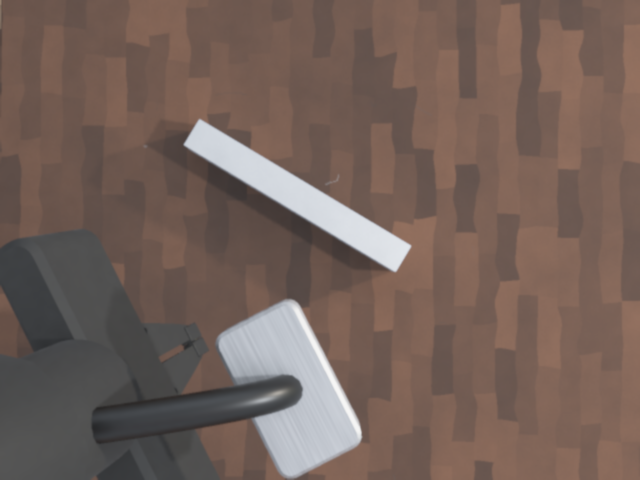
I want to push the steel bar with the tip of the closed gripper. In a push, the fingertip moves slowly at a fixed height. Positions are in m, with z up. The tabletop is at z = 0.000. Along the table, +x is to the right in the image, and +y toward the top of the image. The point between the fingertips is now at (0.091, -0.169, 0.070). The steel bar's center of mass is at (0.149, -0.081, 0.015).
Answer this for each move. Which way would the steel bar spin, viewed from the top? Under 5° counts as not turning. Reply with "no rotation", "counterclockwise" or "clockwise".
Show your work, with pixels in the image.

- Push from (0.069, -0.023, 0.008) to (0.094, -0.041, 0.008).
Center of mass: (297, 197)
Path: (178, 111) to (216, 138)
The line of the push goes through the center of mass.
That leaves almost no lever to turn it.
Answer: no rotation
